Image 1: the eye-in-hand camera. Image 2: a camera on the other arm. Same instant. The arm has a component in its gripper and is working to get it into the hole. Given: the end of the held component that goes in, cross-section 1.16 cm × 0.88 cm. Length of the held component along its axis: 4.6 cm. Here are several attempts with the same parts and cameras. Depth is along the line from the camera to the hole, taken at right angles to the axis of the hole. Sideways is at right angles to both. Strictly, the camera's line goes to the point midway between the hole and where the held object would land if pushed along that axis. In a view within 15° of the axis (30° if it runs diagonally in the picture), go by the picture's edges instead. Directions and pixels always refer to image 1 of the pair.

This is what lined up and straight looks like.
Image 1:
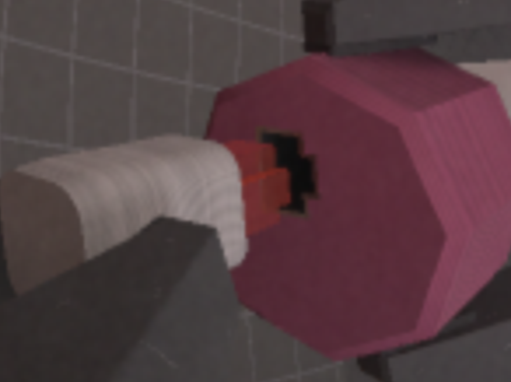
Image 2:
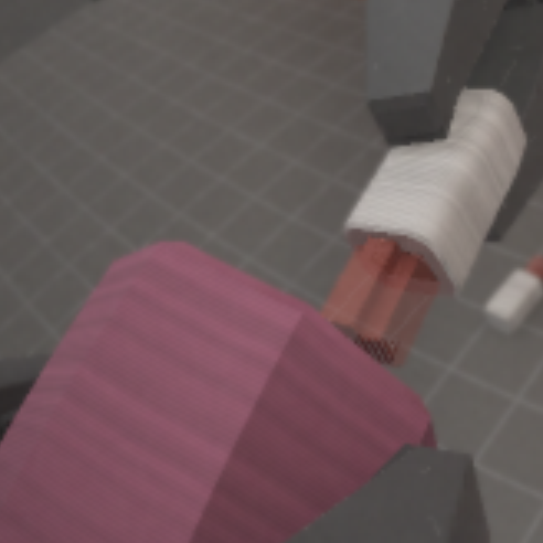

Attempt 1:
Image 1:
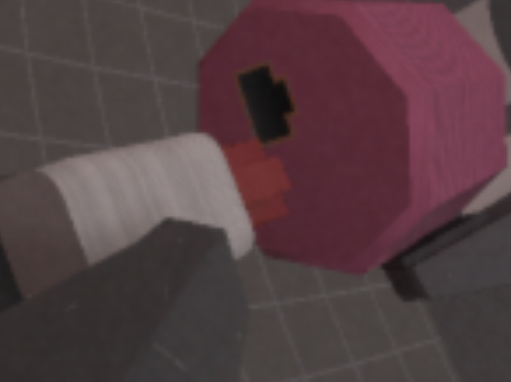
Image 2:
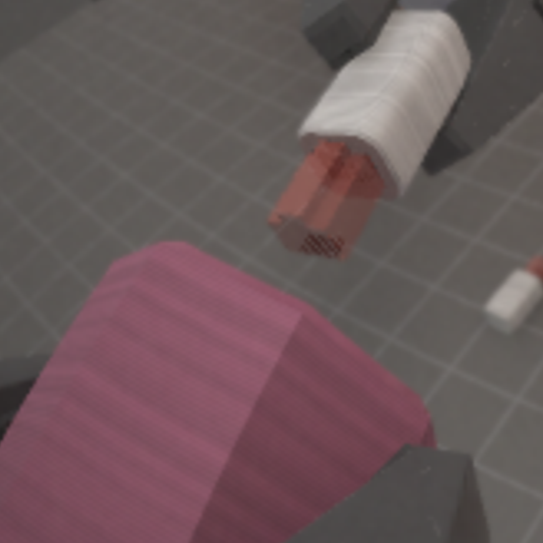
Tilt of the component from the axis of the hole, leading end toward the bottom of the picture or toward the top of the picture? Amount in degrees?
Up, 2°

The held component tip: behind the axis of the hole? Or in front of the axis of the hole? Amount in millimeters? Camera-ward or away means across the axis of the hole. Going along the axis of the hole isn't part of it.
In front, 7.7 mm

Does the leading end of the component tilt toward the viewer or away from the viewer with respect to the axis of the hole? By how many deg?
Away, 1°

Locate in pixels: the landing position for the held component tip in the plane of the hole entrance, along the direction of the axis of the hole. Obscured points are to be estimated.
(318, 163)

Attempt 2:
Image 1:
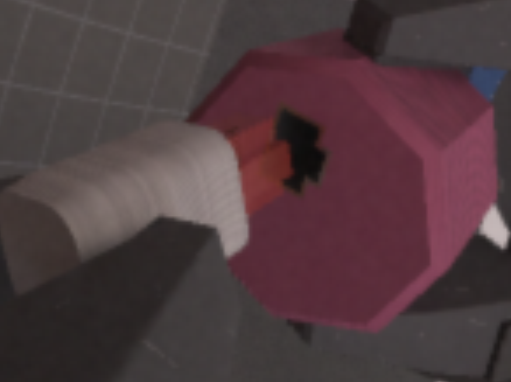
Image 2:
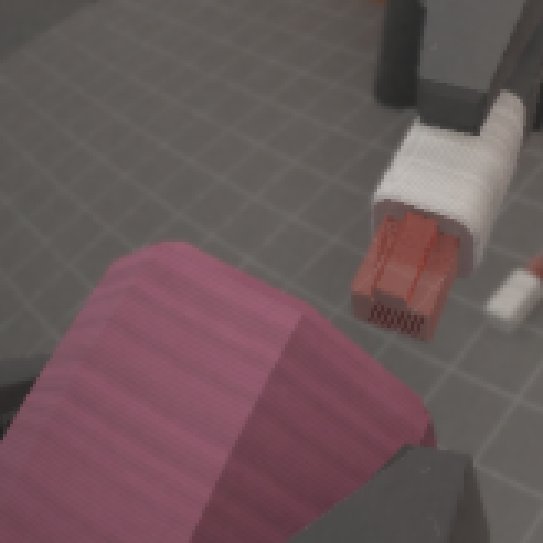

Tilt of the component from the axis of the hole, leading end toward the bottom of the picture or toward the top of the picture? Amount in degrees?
Up, 1°

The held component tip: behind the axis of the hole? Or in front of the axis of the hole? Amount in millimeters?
In front, 2.1 mm

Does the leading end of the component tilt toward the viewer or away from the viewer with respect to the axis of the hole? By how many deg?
Toward, 9°

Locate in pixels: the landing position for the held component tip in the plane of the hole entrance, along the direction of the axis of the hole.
(294, 135)

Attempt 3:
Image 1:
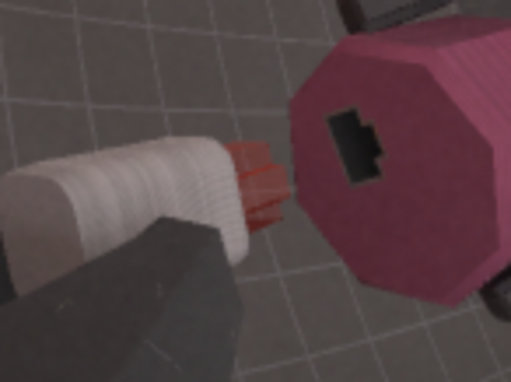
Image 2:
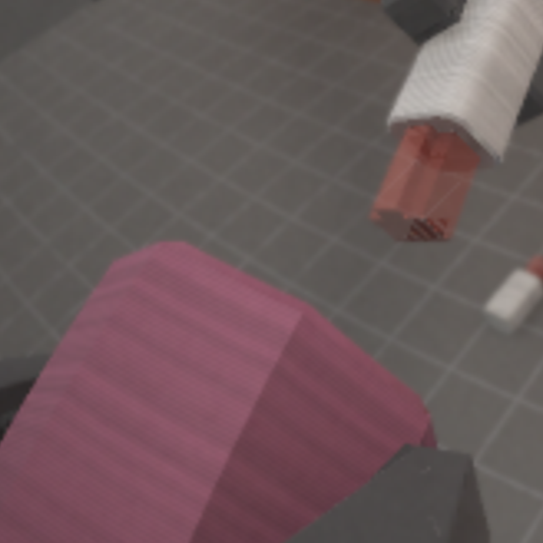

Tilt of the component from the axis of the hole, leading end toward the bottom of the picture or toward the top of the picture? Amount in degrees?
0°

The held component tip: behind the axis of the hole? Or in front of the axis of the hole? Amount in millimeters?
In front, 1.8 mm

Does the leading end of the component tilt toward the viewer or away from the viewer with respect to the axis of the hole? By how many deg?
Away, 11°

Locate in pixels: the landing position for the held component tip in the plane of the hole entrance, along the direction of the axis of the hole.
(360, 143)
